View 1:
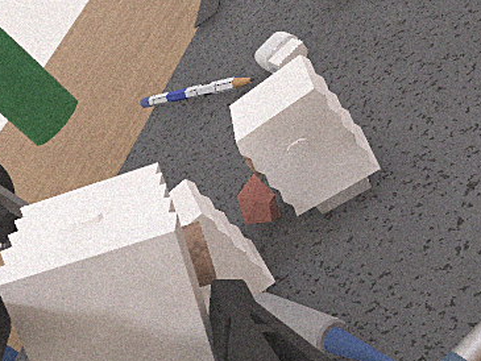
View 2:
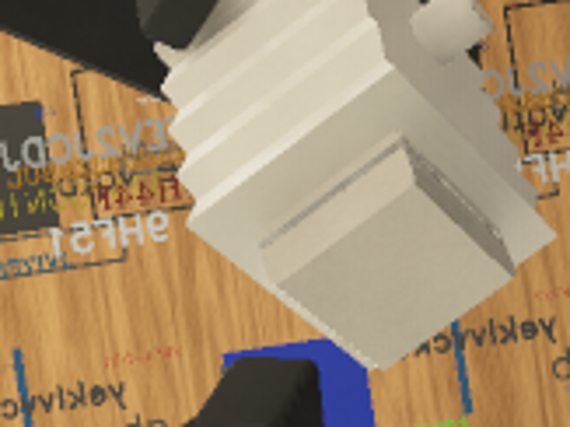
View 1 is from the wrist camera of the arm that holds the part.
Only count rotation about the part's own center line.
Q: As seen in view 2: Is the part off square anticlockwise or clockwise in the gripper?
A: clockwise

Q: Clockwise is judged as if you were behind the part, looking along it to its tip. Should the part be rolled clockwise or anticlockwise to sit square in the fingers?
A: clockwise

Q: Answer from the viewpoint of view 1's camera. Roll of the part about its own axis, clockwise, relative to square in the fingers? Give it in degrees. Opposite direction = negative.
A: -18.6

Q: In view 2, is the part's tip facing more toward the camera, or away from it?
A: toward
